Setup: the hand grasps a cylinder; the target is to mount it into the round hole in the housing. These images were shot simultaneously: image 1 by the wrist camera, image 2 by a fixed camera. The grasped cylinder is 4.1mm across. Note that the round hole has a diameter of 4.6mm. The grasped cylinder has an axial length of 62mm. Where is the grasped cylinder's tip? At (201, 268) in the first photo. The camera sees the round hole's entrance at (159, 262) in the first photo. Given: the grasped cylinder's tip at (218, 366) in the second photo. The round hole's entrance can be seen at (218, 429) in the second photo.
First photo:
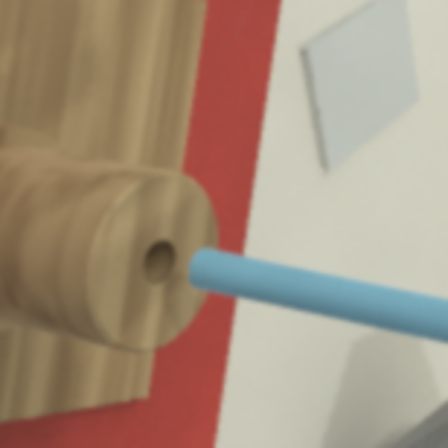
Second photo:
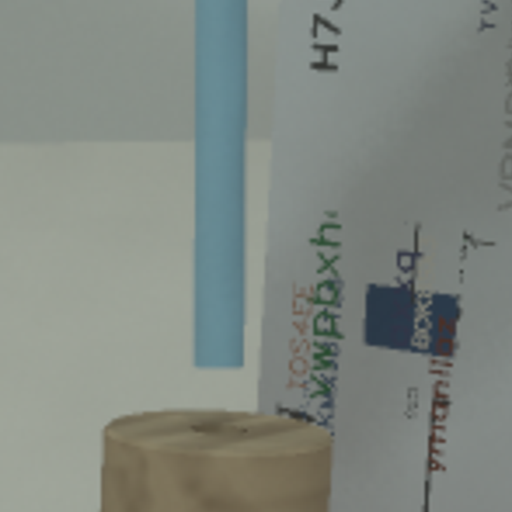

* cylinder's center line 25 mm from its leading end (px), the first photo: (425, 316)
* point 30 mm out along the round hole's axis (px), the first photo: (415, 314)
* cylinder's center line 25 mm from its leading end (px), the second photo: (221, 44)
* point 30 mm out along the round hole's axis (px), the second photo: (238, 47)
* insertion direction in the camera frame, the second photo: [-0.04, 0.95, 0.31]
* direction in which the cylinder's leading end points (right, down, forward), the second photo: [0.00, 0.97, 0.25]
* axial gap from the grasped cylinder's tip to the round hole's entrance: 5.1 mm
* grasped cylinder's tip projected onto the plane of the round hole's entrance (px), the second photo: (215, 429)
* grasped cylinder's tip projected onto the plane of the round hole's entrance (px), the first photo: (161, 260)
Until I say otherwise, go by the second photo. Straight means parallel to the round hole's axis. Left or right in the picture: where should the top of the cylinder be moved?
Right
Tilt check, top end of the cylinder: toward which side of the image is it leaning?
Left
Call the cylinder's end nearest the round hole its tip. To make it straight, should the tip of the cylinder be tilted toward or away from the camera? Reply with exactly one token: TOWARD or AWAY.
AWAY
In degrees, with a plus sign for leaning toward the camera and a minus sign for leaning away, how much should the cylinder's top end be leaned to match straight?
+3°
